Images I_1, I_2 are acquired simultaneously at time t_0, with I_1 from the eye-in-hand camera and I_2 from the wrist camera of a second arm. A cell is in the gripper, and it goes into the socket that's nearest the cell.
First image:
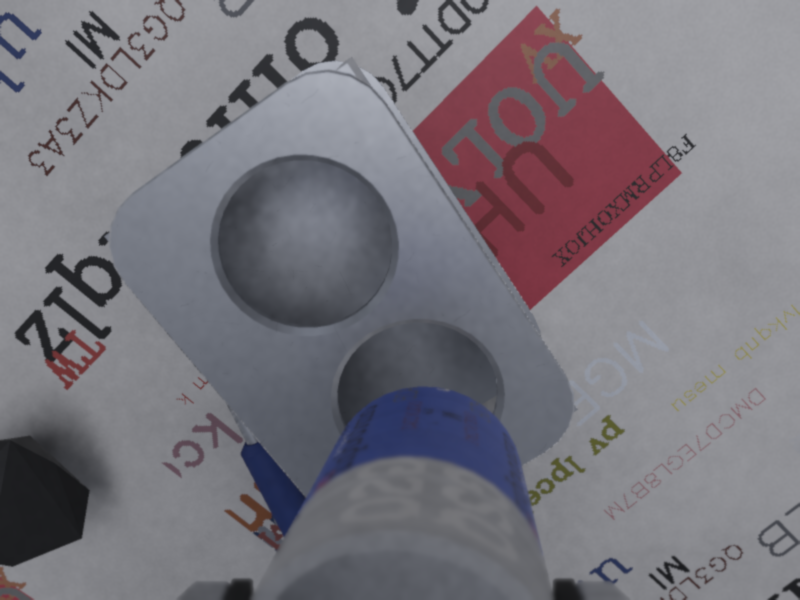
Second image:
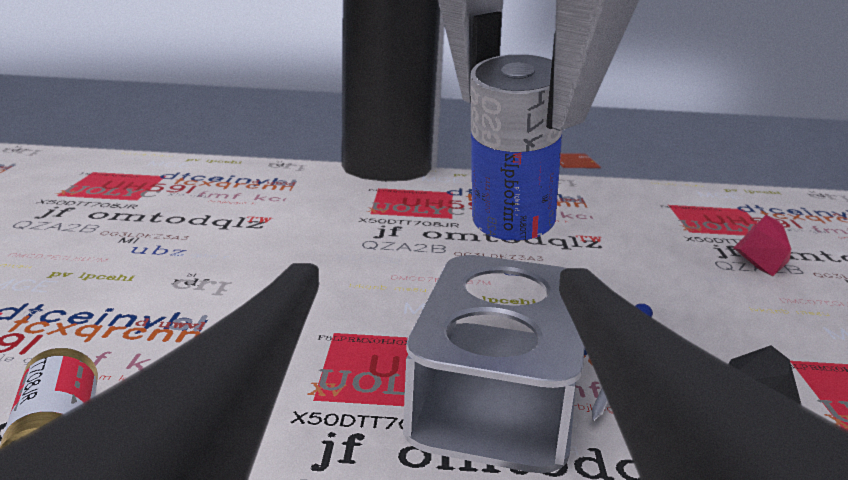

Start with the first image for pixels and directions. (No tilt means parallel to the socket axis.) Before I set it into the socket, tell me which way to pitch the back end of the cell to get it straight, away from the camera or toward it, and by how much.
Away from the camera by 13.8°

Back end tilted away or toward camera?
toward

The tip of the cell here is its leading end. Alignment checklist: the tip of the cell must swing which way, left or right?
left

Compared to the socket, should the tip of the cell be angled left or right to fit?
Left.
